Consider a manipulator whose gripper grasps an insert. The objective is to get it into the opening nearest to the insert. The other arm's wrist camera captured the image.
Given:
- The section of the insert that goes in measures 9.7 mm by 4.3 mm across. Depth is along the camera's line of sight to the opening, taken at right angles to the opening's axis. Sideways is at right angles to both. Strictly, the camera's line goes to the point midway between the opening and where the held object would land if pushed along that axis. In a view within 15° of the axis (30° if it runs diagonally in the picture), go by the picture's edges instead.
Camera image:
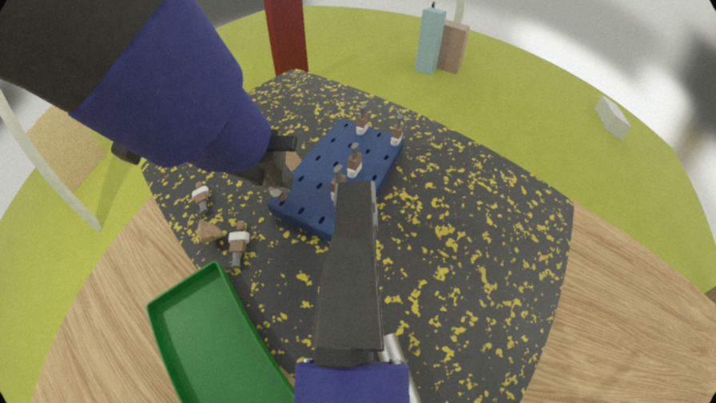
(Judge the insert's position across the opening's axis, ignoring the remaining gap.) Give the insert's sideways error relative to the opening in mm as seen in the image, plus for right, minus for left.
+3.5 mm

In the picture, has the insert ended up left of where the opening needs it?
No

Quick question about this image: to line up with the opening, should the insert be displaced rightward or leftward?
It should be displaced leftward.
